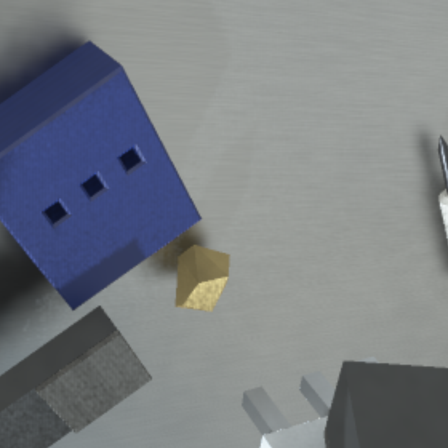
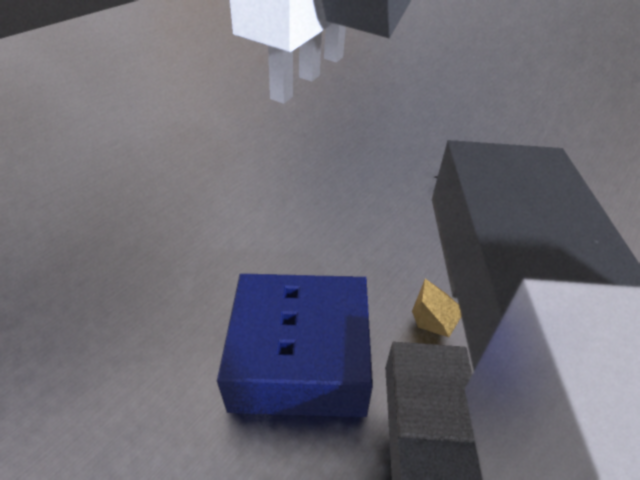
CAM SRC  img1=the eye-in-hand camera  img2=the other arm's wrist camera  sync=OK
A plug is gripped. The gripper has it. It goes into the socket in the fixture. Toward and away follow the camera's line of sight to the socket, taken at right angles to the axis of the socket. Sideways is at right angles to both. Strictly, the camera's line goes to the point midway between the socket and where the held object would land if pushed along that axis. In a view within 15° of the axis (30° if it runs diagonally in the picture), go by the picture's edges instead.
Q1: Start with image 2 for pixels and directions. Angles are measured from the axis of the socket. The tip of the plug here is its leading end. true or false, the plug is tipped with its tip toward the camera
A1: false
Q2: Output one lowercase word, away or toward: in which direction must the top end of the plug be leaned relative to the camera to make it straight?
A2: away
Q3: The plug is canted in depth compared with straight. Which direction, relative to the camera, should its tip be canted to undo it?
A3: Toward the camera
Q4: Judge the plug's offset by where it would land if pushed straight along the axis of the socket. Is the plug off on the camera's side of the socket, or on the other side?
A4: the other side
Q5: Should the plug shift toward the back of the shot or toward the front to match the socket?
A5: Toward the front
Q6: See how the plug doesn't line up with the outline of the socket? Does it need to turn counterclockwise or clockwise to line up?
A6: counterclockwise
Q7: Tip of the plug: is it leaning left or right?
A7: Left.
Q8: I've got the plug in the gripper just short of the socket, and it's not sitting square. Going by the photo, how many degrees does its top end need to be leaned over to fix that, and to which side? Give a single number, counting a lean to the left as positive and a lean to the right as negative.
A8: 2°
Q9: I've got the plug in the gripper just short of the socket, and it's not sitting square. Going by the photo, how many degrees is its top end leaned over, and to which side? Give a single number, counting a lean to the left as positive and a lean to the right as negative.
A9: -2°
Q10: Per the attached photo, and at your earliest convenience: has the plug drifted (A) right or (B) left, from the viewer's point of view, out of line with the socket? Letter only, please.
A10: A
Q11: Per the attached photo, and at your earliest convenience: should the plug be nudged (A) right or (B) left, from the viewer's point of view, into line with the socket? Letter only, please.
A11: B
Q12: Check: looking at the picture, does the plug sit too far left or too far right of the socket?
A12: Too far right
